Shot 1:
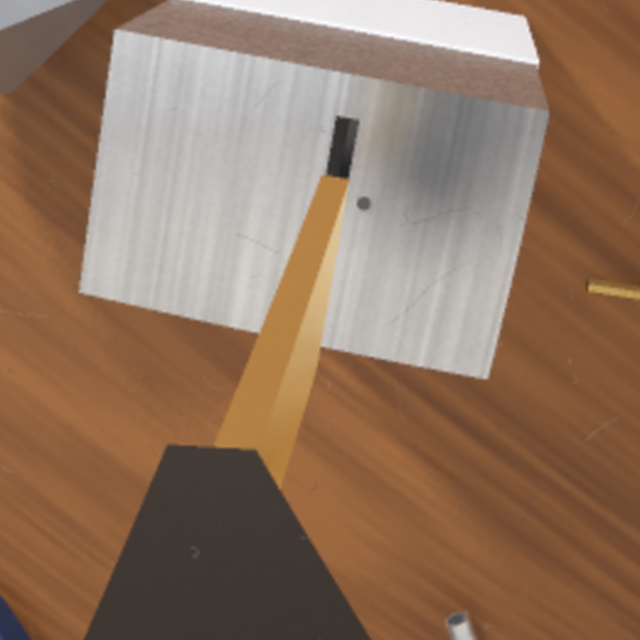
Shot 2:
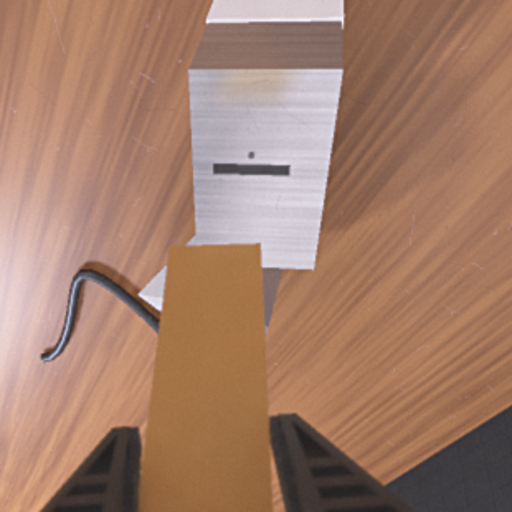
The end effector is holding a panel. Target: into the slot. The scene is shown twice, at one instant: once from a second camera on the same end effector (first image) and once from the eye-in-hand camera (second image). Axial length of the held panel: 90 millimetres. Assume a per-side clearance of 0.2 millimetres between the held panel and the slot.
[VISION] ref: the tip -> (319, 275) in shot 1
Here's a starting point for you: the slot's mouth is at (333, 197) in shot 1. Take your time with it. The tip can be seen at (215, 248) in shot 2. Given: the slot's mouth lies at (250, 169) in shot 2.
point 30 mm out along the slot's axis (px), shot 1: (306, 265)
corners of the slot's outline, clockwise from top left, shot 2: (212, 163), (290, 165), (289, 175), (212, 173)

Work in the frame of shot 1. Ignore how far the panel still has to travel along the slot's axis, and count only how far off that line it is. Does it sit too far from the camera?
No.

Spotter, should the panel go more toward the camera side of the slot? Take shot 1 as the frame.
No

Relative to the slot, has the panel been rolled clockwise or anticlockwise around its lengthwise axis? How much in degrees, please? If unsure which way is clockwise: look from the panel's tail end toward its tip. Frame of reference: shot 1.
anticlockwise, 1°
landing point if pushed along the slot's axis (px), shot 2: (234, 160)
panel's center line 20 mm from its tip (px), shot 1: (288, 367)
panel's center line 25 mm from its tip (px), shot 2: (212, 313)
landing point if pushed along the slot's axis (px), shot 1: (357, 166)
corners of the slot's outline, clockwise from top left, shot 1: (336, 115), (359, 120), (330, 275), (307, 270)
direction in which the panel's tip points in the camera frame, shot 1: [0.23, -0.25, 0.94]
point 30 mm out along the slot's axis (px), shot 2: (241, 223)

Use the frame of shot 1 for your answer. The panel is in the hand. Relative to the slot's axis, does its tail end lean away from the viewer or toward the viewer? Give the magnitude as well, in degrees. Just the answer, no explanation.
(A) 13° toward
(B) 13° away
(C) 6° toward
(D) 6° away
D

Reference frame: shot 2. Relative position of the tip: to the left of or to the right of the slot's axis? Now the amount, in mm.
left, 6 mm

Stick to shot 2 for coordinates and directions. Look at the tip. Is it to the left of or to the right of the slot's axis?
left

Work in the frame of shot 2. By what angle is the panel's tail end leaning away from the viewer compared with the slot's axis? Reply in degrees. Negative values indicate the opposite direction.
-1
